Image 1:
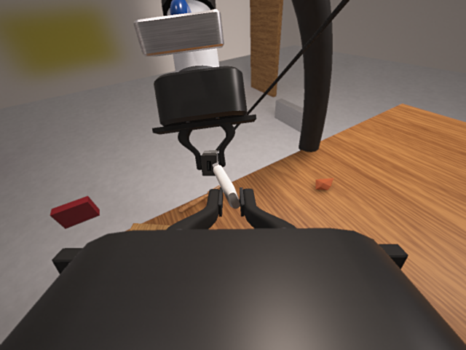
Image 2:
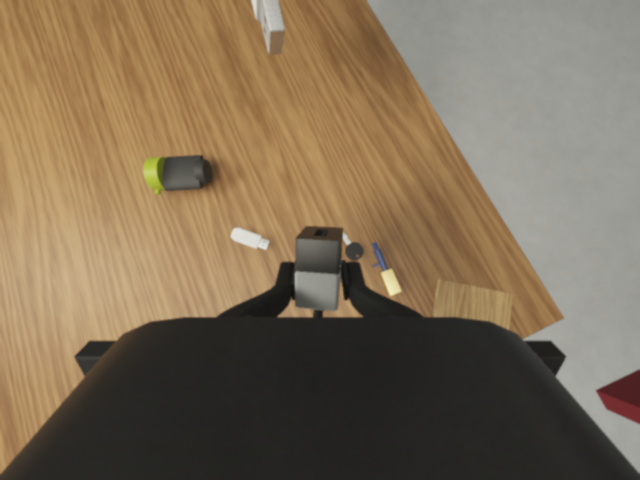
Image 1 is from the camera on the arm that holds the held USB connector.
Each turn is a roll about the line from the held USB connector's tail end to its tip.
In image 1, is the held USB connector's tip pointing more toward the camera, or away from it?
away

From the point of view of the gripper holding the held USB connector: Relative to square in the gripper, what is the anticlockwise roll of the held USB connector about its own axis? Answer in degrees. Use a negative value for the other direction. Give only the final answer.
20.4

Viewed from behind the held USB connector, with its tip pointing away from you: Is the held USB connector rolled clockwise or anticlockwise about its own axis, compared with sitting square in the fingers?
anticlockwise

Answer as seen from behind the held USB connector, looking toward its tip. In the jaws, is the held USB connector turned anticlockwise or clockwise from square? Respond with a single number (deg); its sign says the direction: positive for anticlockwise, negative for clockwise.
20.4
